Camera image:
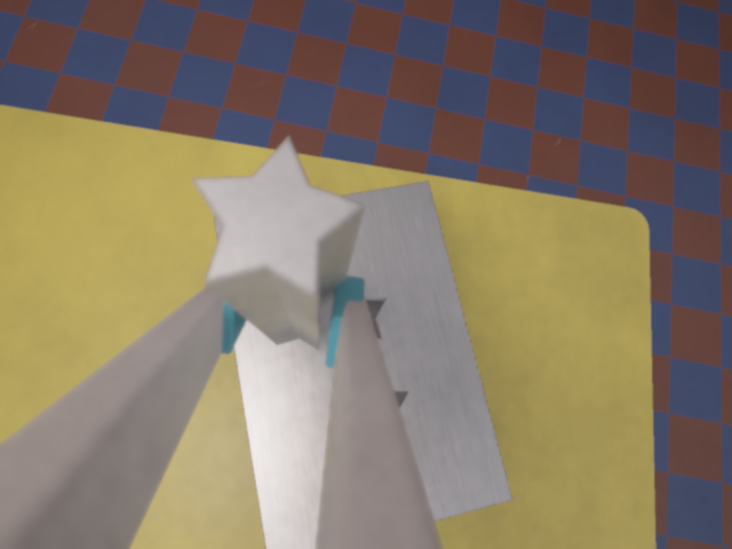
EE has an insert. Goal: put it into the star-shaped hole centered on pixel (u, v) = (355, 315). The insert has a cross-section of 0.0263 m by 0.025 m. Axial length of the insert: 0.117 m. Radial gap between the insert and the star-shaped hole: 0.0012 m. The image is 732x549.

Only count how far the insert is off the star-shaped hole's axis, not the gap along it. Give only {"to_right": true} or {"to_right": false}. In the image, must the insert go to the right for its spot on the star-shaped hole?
{"to_right": true}
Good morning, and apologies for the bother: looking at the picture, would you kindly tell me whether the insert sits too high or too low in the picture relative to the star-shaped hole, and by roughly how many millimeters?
Too low, by 6.4 mm
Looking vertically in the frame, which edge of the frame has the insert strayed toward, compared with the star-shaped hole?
The bottom edge
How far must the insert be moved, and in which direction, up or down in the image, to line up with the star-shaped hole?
6.4 mm up
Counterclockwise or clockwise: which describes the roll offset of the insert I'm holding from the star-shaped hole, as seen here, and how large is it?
Clockwise, 19°.
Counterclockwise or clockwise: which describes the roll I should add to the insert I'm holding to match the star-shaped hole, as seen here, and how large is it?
Counterclockwise, 19°.
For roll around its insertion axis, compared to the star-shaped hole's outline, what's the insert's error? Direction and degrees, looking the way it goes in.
Clockwise 19°
